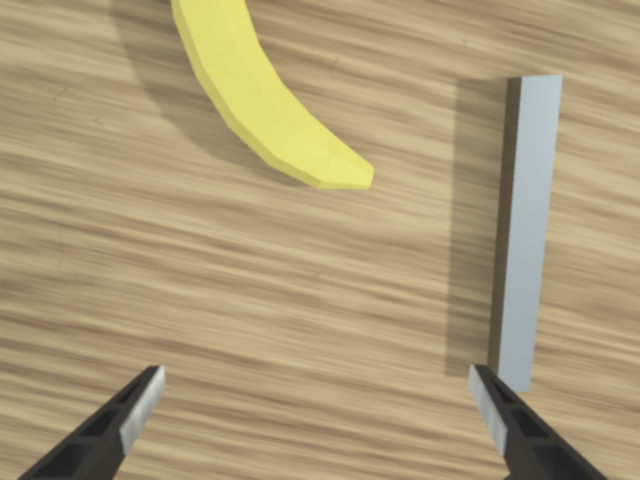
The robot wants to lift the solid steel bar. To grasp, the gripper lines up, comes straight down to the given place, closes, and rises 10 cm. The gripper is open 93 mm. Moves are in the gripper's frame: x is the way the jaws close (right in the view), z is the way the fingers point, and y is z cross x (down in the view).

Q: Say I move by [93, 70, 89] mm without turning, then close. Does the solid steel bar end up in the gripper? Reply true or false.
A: false

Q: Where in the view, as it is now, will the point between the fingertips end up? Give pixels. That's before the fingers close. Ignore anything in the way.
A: [499, 391]

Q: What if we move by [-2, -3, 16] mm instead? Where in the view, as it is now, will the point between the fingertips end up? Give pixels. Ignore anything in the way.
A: [309, 341]
